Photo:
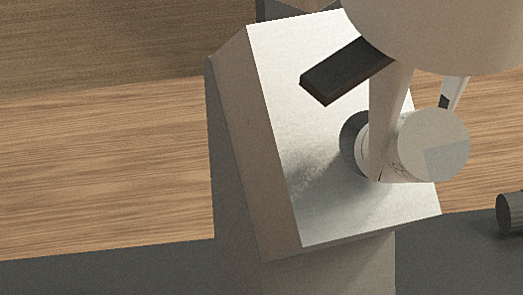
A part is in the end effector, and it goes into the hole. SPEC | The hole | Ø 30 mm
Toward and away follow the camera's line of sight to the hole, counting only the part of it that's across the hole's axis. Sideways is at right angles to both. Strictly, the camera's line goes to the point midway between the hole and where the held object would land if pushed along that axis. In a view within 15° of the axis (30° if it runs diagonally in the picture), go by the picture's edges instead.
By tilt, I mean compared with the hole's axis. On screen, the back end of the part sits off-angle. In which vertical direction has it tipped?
Down

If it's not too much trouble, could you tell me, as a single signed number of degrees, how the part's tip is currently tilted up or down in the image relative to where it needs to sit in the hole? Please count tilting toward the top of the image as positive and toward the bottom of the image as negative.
+4°

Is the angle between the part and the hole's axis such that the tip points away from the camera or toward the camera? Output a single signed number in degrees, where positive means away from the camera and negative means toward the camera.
13
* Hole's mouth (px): (371, 144)
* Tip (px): (386, 150)
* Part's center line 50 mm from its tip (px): (413, 147)
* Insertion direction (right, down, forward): [-0.36, 0.16, 0.92]
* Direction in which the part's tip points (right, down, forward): [-0.20, 0.00, 0.98]
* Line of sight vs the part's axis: 12°
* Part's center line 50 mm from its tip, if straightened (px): (433, 127)
